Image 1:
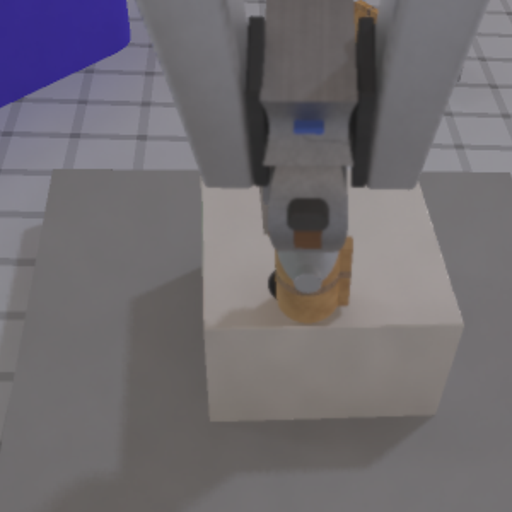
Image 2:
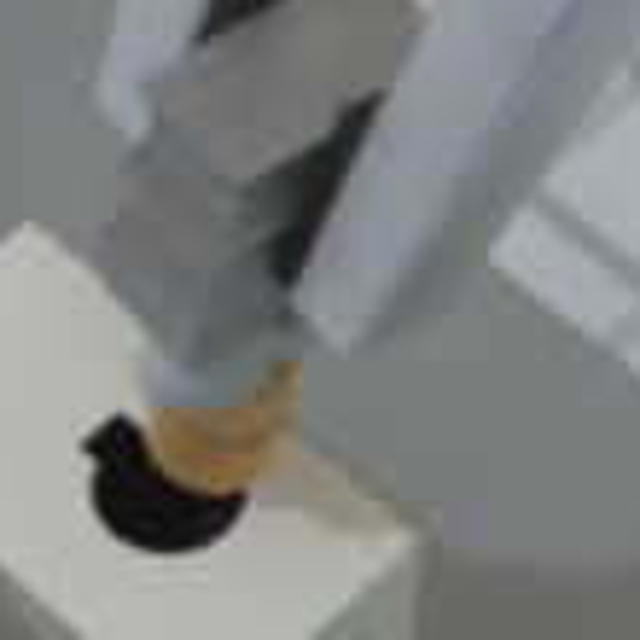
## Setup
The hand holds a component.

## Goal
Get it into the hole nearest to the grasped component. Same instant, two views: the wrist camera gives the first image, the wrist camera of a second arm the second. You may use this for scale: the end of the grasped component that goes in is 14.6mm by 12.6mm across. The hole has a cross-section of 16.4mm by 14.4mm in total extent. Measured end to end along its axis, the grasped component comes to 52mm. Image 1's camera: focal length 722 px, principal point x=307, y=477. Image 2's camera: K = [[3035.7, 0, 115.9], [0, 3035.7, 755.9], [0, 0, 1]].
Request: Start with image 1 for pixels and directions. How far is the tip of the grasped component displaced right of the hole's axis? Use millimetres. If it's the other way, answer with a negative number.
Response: +1.1
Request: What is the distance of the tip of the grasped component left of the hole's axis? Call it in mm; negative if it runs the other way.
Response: -1.1
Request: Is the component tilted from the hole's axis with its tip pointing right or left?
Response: right
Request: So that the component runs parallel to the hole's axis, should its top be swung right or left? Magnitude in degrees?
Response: right, 3.2°
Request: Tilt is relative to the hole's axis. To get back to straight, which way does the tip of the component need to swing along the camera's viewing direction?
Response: Toward the camera
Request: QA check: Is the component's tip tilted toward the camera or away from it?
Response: The tip is tilted 7.7° away from the camera.
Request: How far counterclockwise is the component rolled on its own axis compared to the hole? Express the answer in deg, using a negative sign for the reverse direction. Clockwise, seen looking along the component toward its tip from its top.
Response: -5.7
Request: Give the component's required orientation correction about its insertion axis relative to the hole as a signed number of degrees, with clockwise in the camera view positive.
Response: -5.7°
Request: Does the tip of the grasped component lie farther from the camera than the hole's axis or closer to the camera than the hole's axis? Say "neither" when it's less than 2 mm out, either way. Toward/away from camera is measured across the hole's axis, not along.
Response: closer
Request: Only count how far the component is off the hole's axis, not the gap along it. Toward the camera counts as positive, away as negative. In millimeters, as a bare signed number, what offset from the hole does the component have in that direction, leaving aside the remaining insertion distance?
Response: 5.9
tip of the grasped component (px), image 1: x=307, y=300
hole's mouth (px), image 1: x=303, y=284
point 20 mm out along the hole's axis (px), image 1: x=310, y=200
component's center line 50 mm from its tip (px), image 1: x=309, y=60
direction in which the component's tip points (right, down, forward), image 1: [0.00, 0.47, 0.88]
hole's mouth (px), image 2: x=168, y=487
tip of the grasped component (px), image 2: x=210, y=441
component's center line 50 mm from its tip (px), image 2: x=298, y=87
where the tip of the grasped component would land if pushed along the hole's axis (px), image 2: x=210, y=447
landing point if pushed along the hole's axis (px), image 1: x=307, y=304
